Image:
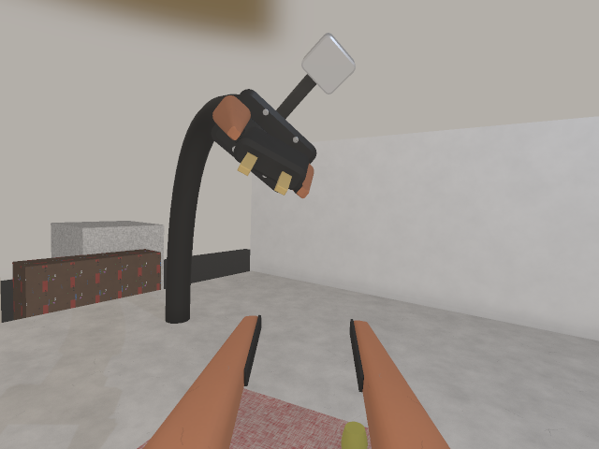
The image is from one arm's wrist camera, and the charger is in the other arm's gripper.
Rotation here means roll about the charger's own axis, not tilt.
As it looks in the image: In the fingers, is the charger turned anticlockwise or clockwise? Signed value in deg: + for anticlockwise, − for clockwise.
14

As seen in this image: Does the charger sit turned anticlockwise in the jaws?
Yes

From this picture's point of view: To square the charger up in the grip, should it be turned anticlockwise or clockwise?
Clockwise
